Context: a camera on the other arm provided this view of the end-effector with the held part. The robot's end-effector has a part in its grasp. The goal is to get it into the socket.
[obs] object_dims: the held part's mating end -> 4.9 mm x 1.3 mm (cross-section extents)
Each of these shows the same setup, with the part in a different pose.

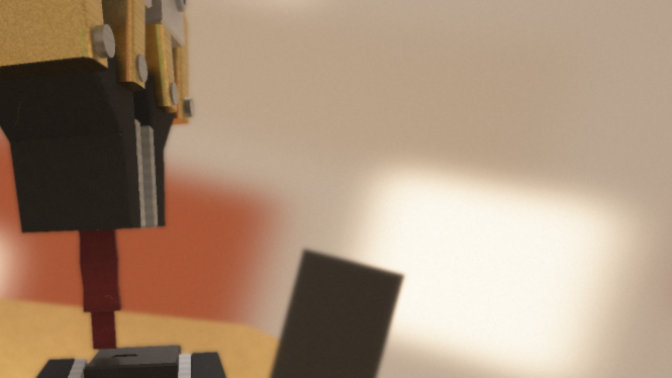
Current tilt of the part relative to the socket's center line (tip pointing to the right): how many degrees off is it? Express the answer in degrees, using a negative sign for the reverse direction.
0
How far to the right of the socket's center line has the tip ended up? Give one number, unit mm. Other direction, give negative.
-3.9
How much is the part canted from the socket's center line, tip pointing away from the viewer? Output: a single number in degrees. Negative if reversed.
0
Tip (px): (105, 348)
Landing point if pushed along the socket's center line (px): (105, 356)
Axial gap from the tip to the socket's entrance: 1.7 mm

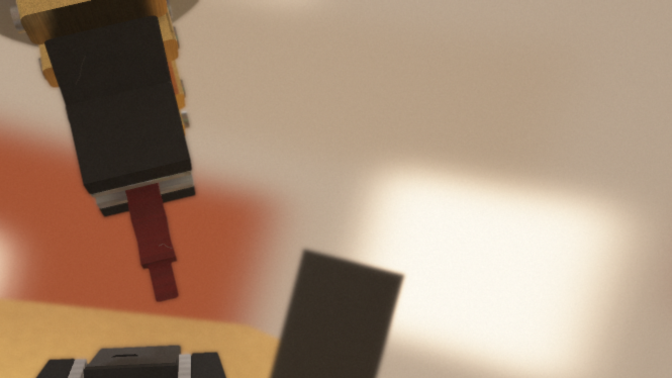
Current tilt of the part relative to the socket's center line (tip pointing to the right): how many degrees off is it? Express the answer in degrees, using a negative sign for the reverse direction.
9
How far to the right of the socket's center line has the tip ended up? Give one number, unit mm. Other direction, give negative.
9.2
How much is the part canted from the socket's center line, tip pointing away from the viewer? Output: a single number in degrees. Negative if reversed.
-20
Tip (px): (167, 299)
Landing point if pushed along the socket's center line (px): (170, 353)
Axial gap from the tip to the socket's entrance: 11.1 mm

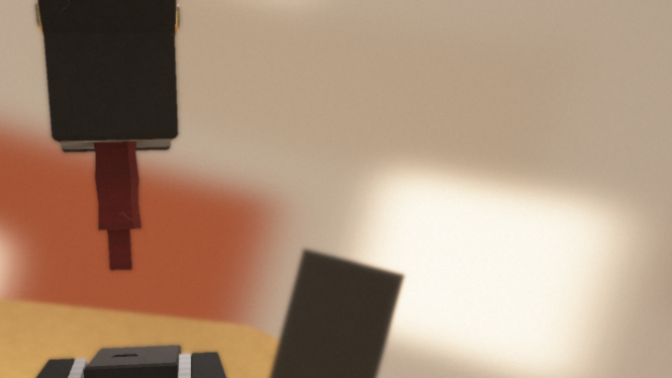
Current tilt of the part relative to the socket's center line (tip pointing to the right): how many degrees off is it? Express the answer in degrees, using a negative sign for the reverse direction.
0
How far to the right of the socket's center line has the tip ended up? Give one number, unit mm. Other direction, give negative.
0.4
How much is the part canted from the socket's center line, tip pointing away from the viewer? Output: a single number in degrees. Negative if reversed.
0
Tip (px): (122, 270)
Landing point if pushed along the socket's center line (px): (127, 359)
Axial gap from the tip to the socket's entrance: 17.8 mm

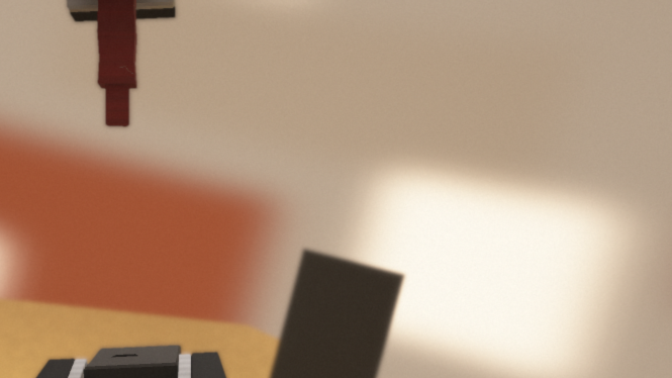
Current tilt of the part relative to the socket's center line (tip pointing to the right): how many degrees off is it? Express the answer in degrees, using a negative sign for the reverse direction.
-3
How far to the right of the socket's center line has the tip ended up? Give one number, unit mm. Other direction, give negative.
1.2
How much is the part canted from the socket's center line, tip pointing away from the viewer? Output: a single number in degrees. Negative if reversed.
-1
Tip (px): (118, 126)
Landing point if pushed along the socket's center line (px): (130, 353)
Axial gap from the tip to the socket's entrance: 46.0 mm

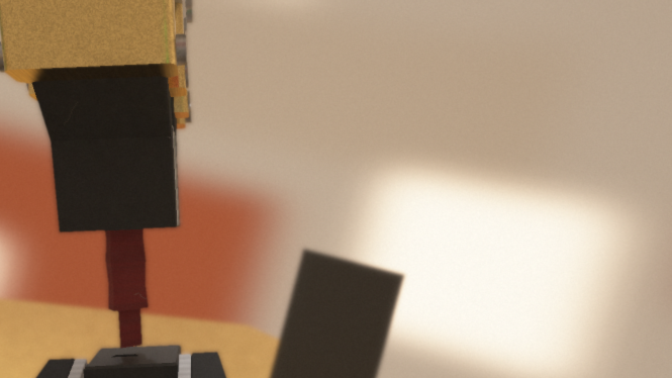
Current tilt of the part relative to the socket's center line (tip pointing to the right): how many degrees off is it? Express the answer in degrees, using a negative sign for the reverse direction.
0
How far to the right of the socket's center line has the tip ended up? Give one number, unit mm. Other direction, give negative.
1.2
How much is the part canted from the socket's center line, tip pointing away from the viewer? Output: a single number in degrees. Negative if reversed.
0
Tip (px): (130, 346)
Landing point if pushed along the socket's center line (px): (130, 353)
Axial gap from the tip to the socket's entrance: 1.5 mm

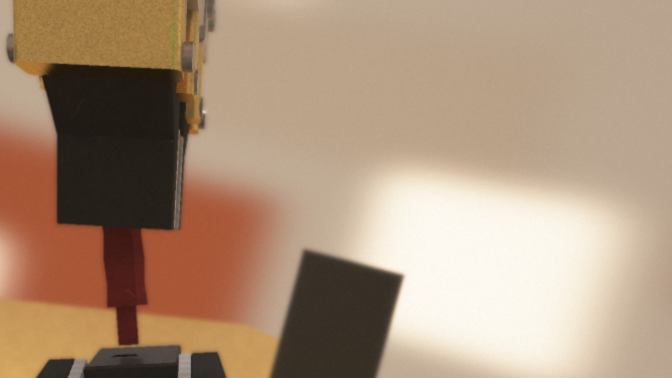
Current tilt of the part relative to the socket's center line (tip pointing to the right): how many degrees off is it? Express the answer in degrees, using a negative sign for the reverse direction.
1
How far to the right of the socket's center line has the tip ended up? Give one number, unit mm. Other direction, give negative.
1.1
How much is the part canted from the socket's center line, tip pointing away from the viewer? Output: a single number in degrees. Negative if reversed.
-8
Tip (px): (130, 345)
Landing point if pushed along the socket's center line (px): (130, 355)
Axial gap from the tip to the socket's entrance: 2.2 mm

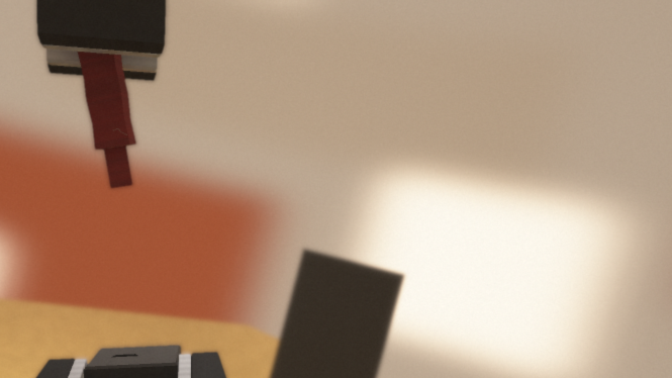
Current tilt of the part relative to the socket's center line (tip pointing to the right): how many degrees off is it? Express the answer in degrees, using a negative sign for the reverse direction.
7
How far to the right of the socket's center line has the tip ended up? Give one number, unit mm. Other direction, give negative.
1.4
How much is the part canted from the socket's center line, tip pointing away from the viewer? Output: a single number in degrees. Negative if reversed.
4
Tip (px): (122, 187)
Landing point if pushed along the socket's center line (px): (132, 354)
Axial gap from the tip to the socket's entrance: 34.0 mm

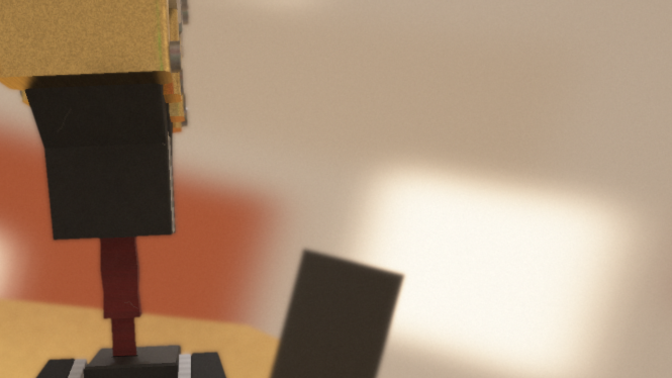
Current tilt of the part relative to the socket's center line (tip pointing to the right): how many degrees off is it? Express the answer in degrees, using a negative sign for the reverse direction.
0
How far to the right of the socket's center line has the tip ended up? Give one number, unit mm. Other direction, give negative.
0.0
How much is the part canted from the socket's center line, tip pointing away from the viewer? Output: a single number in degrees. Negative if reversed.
0
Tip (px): (125, 354)
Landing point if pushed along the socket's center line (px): (125, 355)
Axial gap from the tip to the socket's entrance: 0.1 mm
